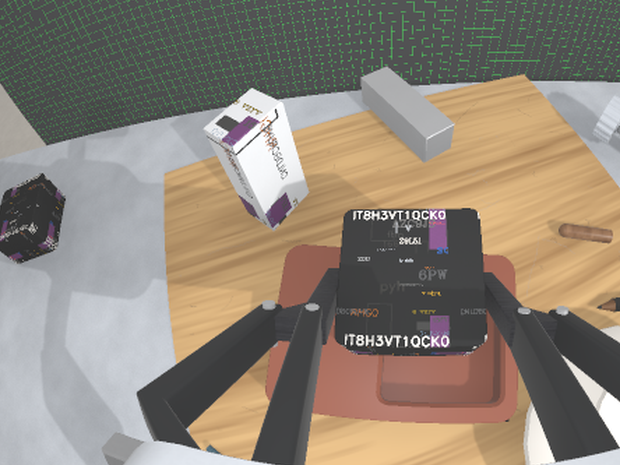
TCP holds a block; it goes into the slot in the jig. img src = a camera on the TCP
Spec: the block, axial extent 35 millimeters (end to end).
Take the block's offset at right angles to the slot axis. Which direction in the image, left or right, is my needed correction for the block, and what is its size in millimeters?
Right, 15 mm

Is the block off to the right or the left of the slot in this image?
The left

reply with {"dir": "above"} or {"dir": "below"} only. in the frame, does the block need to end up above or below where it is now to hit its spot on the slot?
{"dir": "below"}

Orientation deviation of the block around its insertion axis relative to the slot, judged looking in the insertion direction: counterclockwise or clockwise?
counterclockwise

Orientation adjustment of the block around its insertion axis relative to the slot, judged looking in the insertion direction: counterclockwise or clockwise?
clockwise

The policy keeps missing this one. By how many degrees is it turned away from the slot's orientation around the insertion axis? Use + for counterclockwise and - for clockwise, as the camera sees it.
2°

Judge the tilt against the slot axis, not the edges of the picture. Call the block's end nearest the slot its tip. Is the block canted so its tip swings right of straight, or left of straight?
Right

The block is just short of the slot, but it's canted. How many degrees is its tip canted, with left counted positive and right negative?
-3°
